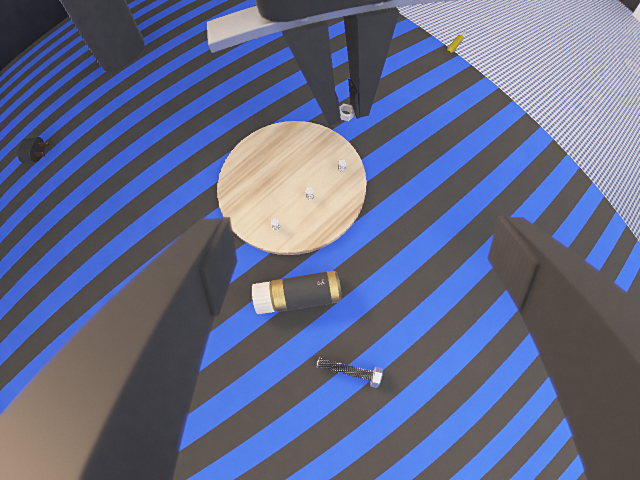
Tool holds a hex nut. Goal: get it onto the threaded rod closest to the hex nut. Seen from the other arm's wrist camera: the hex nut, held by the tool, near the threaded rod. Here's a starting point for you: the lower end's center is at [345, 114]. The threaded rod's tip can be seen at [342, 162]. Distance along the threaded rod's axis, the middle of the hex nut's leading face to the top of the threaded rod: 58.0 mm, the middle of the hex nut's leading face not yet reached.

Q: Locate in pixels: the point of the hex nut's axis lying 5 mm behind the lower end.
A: [346, 110]
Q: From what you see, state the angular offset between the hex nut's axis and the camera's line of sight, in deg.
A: 39
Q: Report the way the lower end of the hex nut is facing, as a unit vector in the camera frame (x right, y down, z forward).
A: [-0.11, 0.29, 0.95]
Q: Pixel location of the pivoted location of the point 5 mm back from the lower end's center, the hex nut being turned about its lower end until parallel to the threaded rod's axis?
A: [345, 109]
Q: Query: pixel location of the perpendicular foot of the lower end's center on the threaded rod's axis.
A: [345, 115]
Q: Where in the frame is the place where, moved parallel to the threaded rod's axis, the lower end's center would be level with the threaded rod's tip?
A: [342, 161]
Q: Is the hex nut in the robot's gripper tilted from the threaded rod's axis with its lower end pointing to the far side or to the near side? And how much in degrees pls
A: Can't tell exactly from this view: probably between 4° to the near side and 30° to the far side. A closer look or another angle would help.
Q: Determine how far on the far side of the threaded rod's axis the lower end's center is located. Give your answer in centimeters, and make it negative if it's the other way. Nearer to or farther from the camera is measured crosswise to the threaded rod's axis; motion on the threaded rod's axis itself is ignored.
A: 0.1
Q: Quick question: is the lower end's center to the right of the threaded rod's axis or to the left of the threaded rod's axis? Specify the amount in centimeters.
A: 0.0 cm
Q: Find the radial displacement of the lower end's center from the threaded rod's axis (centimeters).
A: 0.1
